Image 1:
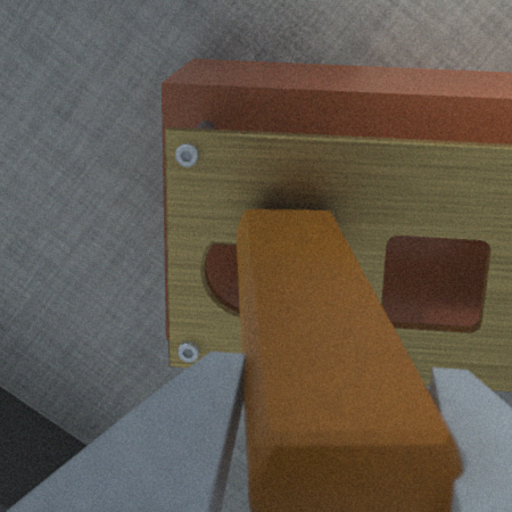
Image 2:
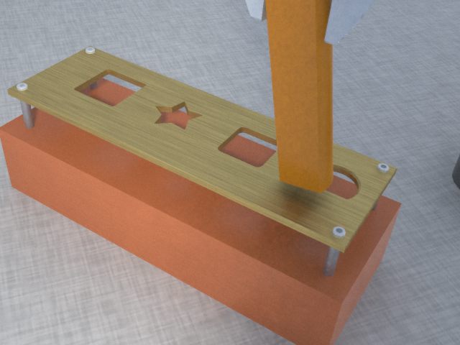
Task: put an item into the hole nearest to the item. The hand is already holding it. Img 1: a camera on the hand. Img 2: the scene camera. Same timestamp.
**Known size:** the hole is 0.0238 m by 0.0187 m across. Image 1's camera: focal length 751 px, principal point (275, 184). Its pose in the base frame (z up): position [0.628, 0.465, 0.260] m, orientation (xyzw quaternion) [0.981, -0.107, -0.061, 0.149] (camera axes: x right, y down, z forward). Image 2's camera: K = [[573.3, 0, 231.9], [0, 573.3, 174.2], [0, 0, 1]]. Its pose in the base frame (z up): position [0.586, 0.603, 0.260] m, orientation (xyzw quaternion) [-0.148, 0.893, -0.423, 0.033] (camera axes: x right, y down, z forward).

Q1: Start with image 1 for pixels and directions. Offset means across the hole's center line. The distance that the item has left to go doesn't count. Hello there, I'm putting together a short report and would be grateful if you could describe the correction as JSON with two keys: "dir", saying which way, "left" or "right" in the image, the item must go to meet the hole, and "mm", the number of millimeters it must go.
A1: {"dir": "left", "mm": 6.2}
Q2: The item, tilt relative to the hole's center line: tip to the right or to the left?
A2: left
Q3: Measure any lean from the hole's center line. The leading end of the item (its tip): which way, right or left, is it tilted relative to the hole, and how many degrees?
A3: Left, 7°
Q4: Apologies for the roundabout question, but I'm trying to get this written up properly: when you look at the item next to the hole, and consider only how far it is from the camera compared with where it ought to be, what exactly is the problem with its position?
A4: It's too close to the camera
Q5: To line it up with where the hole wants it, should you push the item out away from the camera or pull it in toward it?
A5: Push out
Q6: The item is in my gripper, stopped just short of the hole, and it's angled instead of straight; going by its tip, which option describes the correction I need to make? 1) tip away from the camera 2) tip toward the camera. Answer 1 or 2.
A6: 2
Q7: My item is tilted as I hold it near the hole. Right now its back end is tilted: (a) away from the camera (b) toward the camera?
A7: b
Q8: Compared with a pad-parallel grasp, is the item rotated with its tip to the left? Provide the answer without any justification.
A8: yes
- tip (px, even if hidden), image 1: (286, 236)
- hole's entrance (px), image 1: (251, 273)
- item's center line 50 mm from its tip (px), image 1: (310, 320)
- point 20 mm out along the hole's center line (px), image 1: (240, 311)
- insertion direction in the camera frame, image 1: [0.09, -0.31, 0.95]
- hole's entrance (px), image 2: (333, 181)
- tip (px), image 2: (306, 179)
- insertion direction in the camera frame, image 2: [-0.07, 0.77, 0.64]
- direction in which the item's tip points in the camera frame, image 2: [0.11, 0.76, 0.64]
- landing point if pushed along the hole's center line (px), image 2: (304, 188)
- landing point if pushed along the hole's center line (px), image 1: (288, 228)
